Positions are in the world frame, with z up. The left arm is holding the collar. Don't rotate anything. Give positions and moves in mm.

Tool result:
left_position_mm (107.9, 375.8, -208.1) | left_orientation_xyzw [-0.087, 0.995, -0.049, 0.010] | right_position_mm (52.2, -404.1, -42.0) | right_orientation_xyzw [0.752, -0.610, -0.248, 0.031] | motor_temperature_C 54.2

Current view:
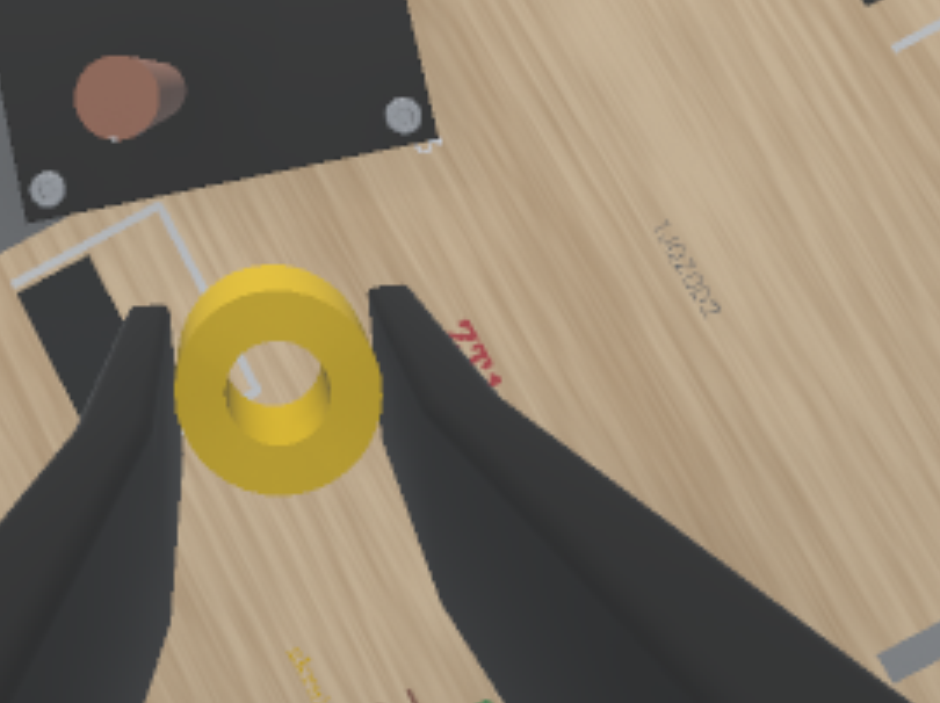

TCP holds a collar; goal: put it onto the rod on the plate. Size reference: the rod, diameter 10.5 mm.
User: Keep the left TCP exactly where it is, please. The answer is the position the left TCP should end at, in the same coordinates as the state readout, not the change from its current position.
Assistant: (107.9, 375.8, -208.1)
